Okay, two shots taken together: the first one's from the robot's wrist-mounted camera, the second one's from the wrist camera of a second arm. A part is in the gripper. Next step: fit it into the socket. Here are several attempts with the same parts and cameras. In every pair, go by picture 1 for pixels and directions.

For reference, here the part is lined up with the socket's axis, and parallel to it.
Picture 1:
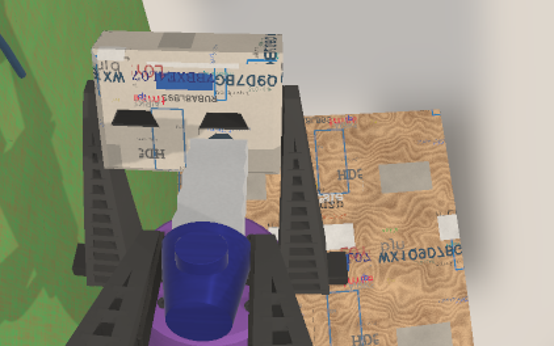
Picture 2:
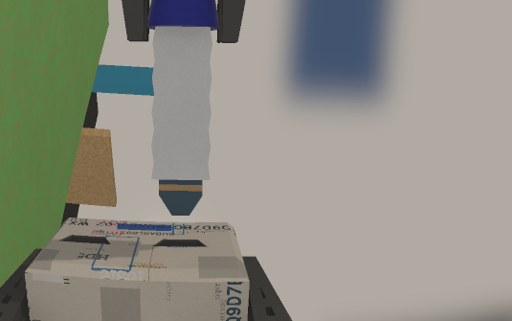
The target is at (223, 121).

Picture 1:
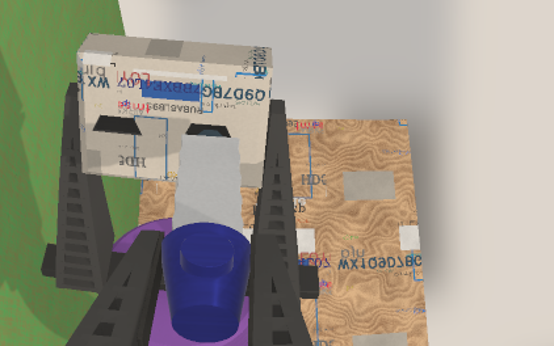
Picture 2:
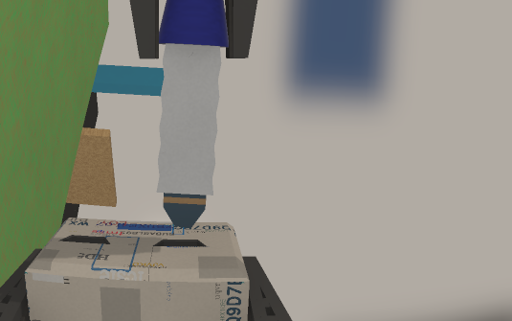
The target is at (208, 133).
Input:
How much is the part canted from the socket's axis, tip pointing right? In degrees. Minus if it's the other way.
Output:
-2

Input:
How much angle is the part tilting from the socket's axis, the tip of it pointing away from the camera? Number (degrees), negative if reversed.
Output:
-1

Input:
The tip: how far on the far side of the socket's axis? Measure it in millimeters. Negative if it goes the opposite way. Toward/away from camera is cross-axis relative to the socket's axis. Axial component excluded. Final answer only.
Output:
-3

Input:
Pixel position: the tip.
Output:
(210, 131)

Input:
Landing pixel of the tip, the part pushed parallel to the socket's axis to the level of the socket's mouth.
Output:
(211, 124)

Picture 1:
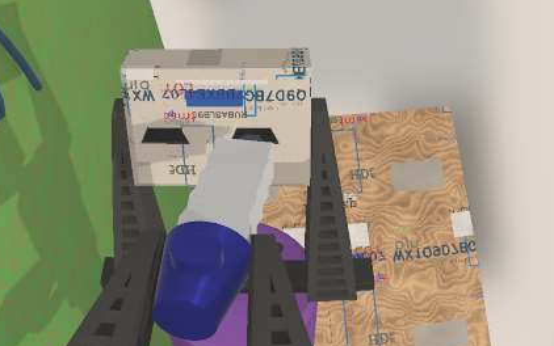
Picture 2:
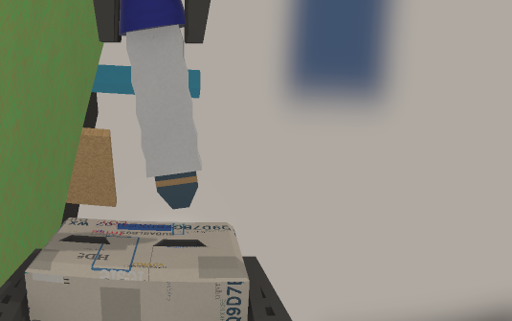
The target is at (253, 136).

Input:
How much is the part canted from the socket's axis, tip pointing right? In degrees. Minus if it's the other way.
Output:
9

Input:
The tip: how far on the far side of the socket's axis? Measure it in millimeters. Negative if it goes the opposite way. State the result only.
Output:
-5

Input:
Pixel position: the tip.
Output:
(253, 136)

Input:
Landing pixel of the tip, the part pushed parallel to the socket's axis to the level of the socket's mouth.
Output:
(253, 121)

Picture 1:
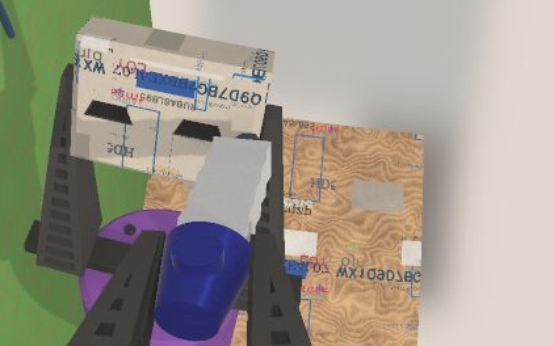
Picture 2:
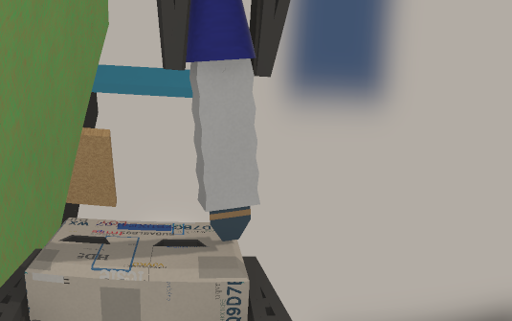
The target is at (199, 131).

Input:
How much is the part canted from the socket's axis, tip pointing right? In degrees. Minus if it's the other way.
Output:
5

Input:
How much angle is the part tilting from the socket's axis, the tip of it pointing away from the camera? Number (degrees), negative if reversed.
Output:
-1

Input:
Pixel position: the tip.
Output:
(249, 135)

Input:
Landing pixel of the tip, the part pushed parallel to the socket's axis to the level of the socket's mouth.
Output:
(249, 134)

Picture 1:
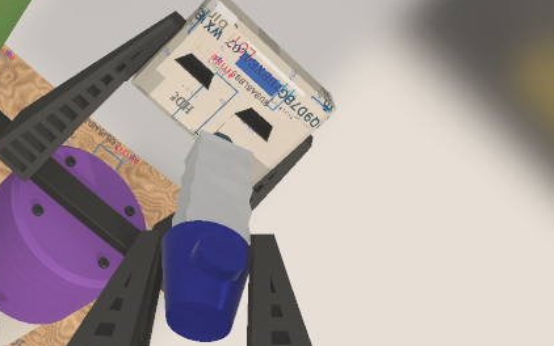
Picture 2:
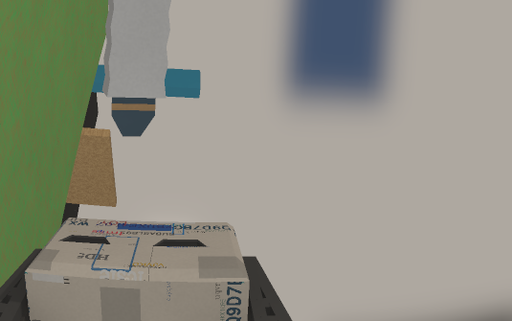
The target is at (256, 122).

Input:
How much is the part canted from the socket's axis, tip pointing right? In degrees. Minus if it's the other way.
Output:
1

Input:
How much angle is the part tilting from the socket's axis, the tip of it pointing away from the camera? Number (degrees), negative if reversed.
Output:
-6

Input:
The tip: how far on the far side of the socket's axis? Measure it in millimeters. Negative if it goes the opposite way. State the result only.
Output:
-8

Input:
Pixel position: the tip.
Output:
(221, 135)

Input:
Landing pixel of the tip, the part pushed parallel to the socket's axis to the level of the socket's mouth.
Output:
(225, 96)

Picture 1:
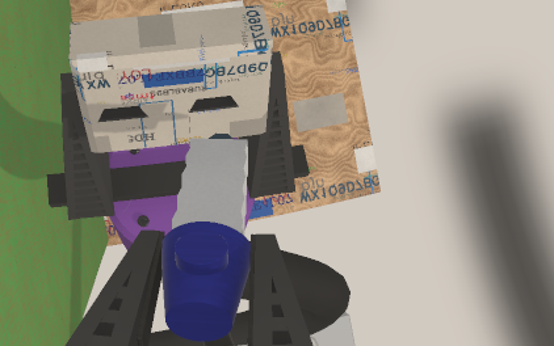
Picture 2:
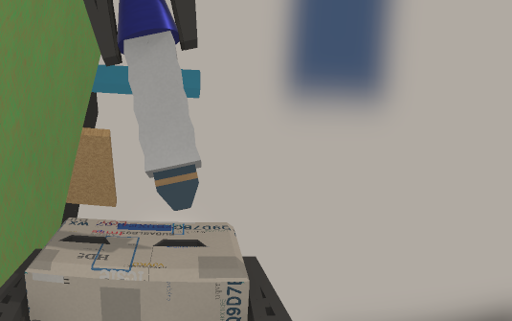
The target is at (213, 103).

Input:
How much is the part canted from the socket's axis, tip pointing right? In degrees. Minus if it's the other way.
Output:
10

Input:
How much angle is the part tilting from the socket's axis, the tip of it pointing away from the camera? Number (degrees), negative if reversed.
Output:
24

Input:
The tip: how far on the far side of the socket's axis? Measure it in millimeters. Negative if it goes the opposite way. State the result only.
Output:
2

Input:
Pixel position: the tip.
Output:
(221, 135)

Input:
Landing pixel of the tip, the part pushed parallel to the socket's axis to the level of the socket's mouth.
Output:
(215, 107)
